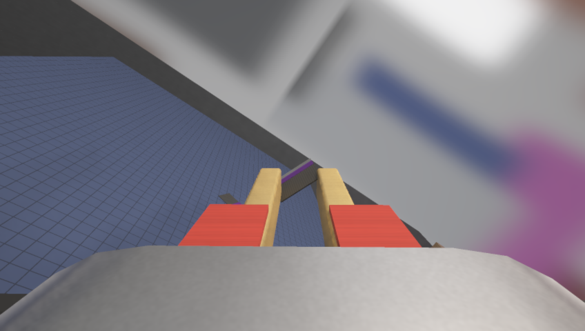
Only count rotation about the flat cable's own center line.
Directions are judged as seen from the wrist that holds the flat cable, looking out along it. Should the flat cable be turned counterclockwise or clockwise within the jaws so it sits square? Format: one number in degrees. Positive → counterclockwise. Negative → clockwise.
-31.5
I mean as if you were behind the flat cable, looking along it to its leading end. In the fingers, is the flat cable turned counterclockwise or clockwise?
Counterclockwise
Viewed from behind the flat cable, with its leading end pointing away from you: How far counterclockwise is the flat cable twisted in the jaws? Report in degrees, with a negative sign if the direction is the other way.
31.5
